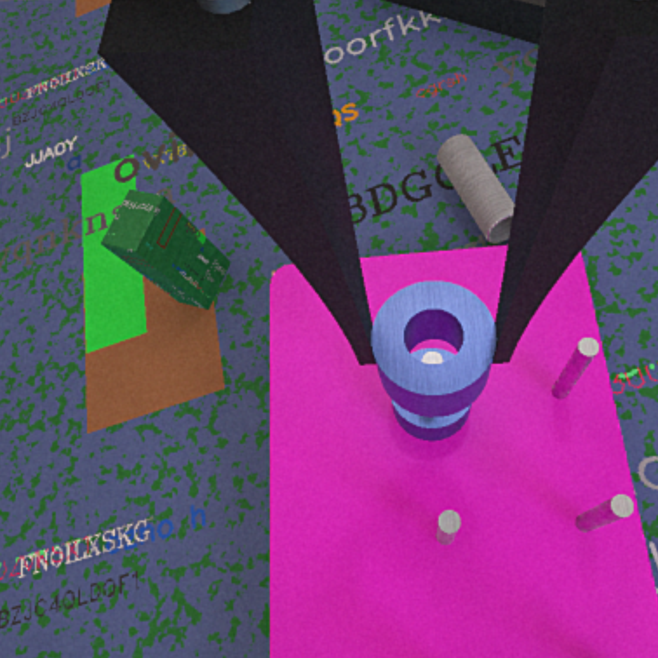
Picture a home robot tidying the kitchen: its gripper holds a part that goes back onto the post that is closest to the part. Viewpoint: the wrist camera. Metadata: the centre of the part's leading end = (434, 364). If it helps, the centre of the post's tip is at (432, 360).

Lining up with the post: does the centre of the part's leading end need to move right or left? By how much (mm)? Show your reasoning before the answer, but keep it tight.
Leading end at (434, 364), post at (432, 360)
Gap along the axis ≈ 26.9 mm
Pushed straight on, it lands at (433, 392)
Its miss has a component of 1.6 px right
Scale that way ≈ 2.91 px/mm
Offset = 1.6 / 2.91 = 0.5 mm
=> left, 0.5 mm
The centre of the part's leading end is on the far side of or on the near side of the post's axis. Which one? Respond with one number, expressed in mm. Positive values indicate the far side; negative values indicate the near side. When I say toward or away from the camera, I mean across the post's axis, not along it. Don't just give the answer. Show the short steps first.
Leading end at (434, 364), post at (432, 360)
Gap along the axis ≈ 26.9 mm
Pushed straight on, it lands at (433, 392)
Its miss has a component of 32.1 px to the near side
Scale that way ≈ 2.73 px/mm
Offset = 32.1 / 2.73 = 11.8 mm
=> -11.8
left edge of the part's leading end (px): (378, 363)
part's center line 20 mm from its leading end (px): (433, 336)
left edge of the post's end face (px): (422, 360)
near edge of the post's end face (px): (432, 370)
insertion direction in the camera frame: [0.02, 0.36, 0.93]
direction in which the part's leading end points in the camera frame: [0.04, 0.36, 0.93]
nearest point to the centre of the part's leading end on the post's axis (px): (432, 328)
